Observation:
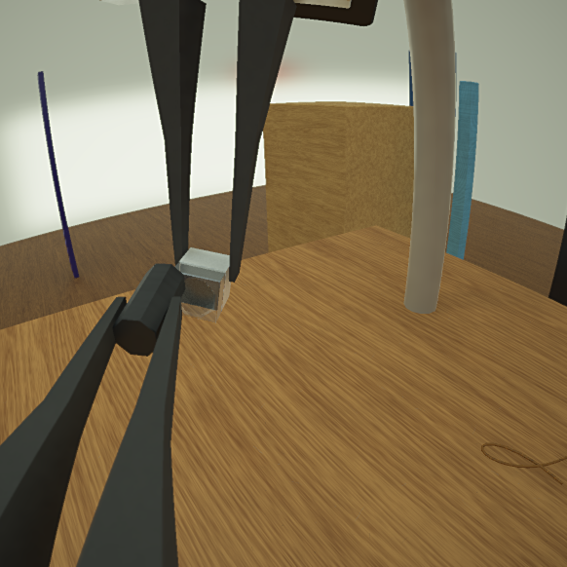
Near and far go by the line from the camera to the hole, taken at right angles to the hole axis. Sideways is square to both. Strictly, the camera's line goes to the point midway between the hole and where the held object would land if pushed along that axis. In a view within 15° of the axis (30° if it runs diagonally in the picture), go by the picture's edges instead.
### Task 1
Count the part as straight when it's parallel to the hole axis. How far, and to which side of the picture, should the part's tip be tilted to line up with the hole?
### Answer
5.5° to the right

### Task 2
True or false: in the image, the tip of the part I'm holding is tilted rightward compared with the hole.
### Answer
False

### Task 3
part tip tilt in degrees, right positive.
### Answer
-5.5

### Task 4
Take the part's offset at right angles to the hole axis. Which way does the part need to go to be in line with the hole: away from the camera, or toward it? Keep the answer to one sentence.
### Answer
It needs to go away from the camera.

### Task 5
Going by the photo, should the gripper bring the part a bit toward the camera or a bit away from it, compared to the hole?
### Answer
A bit away from the camera, 2 mm.

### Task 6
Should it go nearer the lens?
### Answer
No

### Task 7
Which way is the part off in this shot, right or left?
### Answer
It's off to the left.

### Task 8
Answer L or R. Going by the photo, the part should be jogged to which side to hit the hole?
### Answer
R

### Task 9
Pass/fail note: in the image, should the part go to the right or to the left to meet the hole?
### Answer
To the right
